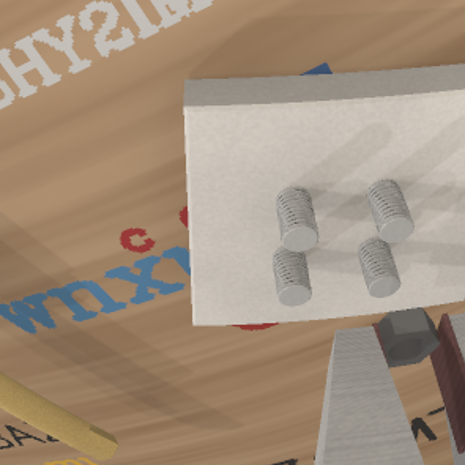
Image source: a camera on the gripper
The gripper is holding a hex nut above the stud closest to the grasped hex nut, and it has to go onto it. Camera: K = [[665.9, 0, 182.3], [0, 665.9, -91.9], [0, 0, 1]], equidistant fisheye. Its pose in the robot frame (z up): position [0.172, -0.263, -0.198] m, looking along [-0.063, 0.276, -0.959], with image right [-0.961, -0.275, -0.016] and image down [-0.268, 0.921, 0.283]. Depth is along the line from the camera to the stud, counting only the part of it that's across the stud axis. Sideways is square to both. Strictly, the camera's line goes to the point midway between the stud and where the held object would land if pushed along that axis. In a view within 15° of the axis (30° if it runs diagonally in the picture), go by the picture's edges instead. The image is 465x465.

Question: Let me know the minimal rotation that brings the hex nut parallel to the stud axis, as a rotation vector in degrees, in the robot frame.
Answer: [0, -1, 0]
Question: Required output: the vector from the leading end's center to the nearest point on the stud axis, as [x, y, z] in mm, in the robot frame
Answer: [1.4, -0.6, 0.0]
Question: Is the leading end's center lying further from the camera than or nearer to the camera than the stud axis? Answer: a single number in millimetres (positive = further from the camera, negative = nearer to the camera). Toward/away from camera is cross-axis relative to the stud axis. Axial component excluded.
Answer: 1.4
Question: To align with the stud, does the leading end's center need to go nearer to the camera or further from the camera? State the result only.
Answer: nearer
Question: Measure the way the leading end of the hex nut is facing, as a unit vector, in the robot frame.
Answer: [-0.01, 0.00, -1.00]
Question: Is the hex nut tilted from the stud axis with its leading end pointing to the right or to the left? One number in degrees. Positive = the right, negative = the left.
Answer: 1
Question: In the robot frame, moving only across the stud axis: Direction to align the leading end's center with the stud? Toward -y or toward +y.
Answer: -y
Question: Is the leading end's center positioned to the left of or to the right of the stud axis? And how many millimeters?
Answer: right, 0.8 mm
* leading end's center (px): (401, 326)
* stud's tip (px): (384, 287)
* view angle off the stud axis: 52°
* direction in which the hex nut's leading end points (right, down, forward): [0.03, -0.28, 0.96]
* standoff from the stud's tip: 8.2 mm
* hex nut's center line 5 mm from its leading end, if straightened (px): (407, 349)
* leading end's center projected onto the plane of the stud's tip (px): (390, 290)
